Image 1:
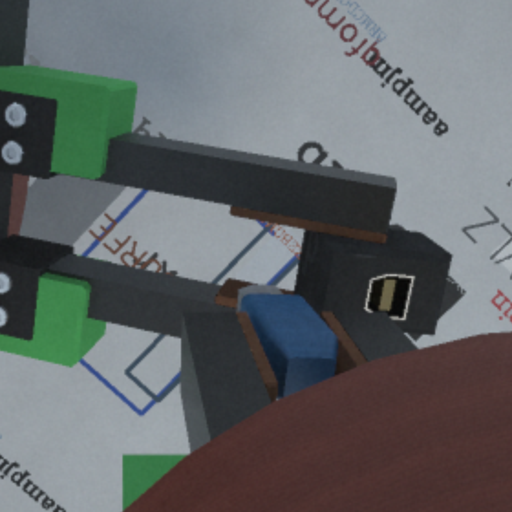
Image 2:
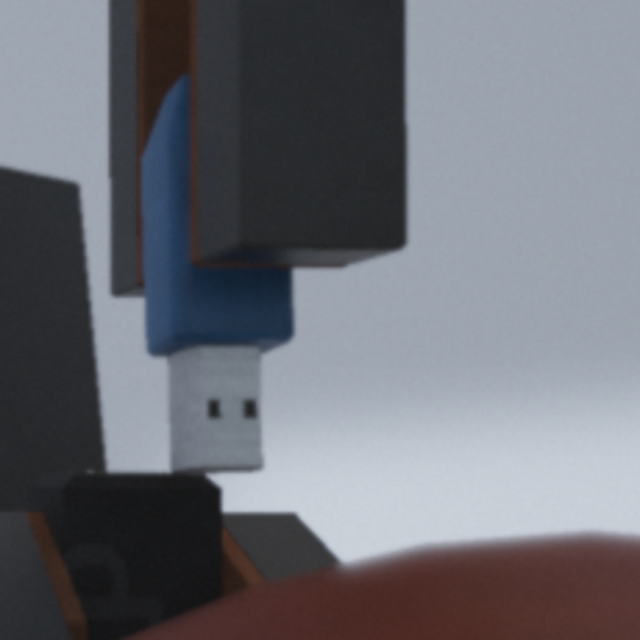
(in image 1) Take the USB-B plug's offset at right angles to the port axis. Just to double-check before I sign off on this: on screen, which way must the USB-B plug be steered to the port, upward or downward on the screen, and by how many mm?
Upward, 1.2 mm
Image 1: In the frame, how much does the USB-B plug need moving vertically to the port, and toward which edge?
1.2 mm, toward the top edge
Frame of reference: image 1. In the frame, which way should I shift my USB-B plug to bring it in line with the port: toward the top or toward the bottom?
top
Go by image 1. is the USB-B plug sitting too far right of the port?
no
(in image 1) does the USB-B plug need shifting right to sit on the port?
yes
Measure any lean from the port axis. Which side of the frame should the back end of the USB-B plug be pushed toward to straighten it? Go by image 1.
Left
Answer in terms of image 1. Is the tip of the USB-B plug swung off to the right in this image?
No.
